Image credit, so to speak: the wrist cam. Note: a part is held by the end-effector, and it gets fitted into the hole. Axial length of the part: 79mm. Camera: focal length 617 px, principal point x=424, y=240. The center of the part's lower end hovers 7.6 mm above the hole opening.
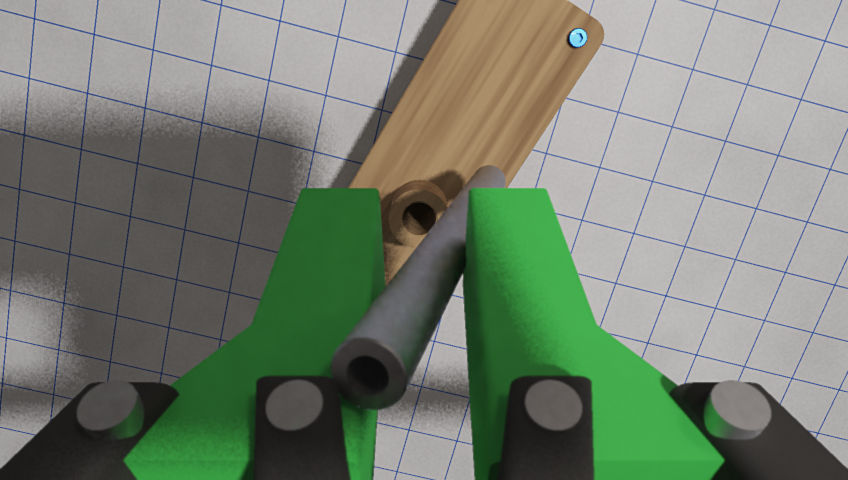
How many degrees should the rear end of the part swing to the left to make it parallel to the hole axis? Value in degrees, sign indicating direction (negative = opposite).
-13.0

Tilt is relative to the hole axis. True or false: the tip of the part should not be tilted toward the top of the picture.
True

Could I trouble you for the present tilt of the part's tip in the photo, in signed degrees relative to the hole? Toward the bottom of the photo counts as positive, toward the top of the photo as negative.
-2.1°

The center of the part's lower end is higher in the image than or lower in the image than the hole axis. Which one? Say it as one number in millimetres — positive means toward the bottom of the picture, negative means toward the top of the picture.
-9.6

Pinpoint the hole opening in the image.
x=419, y=219

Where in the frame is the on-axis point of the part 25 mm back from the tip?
x=469, y=212

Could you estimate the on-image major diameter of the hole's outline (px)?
34

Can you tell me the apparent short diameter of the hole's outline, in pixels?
33

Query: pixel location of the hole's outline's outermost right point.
x=435, y=219

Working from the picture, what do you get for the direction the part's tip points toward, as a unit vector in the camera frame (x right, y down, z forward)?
[0.23, -0.29, 0.93]

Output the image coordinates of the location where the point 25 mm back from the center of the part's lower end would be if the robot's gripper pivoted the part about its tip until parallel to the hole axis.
x=504, y=208

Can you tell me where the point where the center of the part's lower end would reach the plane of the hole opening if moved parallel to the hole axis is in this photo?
x=485, y=175

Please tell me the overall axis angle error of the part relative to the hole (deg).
13.2
